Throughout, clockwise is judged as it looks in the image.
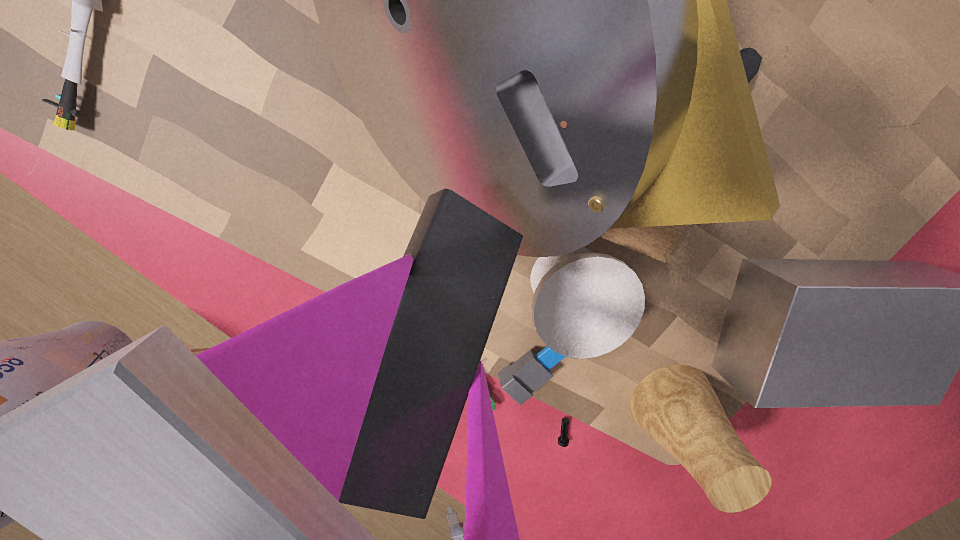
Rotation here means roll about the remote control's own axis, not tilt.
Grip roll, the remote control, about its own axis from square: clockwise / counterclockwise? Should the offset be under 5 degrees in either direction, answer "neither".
Counterclockwise
